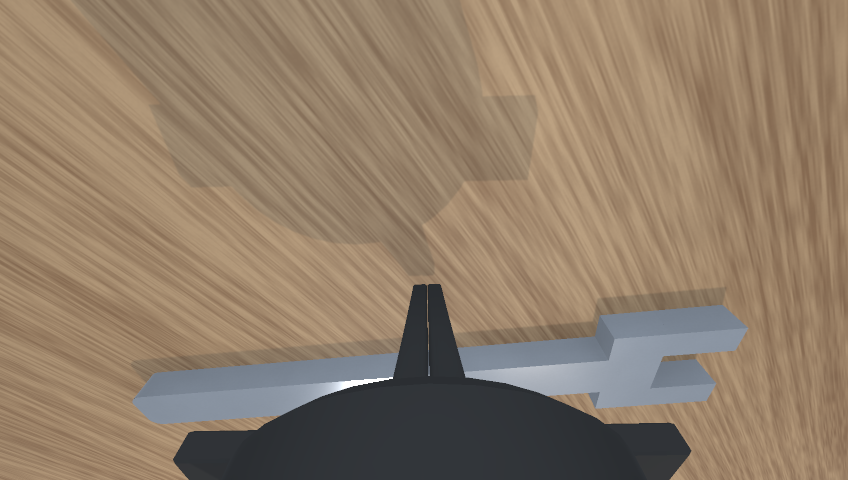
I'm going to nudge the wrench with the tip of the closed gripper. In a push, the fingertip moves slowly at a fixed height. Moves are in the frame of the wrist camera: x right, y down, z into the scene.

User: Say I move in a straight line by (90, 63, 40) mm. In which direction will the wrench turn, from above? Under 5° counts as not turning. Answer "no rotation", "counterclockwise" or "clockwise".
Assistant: clockwise

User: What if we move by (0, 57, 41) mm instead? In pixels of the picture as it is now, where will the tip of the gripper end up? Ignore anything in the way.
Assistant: (426, 396)

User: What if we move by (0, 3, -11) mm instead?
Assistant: (427, 303)
